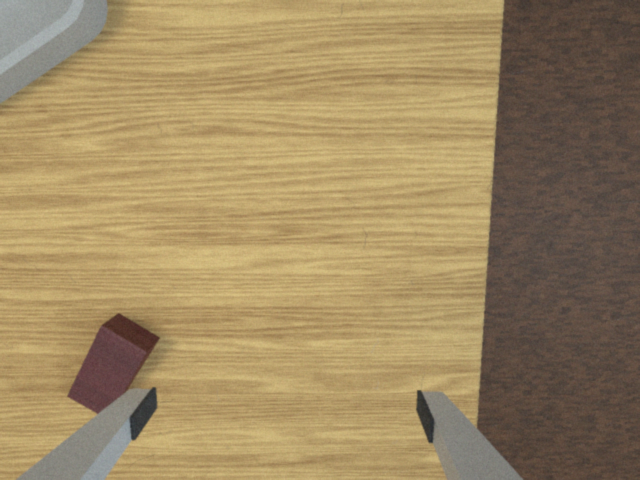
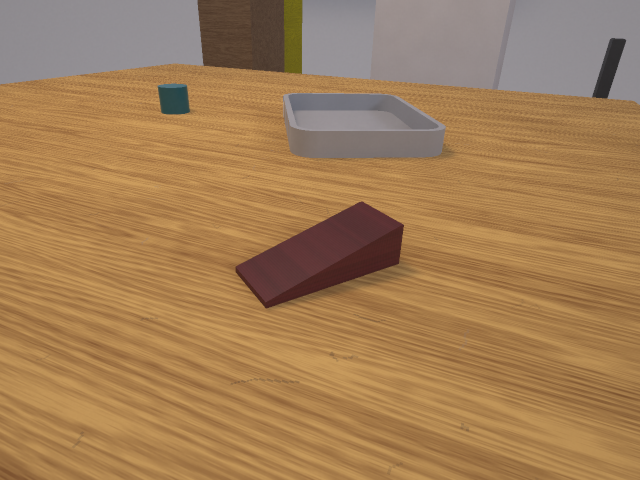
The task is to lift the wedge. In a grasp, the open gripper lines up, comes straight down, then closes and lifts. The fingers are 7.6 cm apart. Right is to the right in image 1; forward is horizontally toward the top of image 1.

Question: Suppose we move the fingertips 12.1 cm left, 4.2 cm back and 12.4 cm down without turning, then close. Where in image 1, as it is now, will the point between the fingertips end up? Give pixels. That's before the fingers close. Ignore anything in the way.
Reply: (111, 344)

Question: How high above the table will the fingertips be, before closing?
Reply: 0.9 cm

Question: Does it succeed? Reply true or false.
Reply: true

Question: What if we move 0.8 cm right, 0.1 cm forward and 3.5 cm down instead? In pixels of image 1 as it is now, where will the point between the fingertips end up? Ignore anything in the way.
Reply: (316, 342)

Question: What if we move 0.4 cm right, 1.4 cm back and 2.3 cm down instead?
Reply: (303, 397)

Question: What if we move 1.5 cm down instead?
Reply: (290, 372)

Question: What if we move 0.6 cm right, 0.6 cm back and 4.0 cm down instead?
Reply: (311, 353)

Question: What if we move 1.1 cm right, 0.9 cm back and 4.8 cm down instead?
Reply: (323, 351)

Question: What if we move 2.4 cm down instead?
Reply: (292, 358)

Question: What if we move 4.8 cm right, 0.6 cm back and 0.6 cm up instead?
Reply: (457, 429)

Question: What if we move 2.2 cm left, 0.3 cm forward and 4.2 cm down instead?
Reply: (239, 330)
